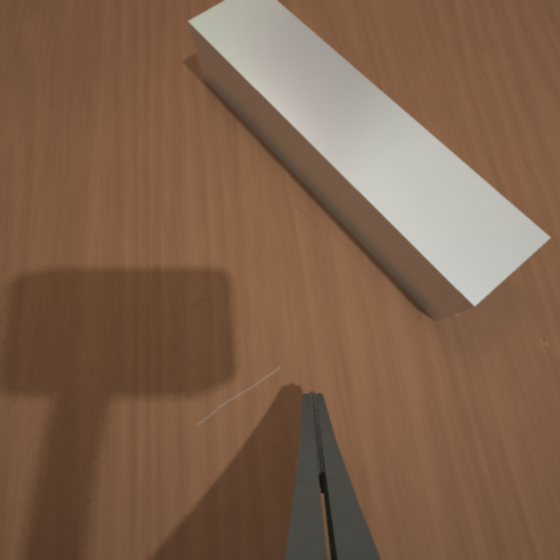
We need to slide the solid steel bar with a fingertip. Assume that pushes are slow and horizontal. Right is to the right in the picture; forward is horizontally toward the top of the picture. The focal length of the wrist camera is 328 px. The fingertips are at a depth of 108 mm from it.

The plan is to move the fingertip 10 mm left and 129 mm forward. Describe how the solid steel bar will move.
It slides, and turns clockwise by about 10° (seen from above).
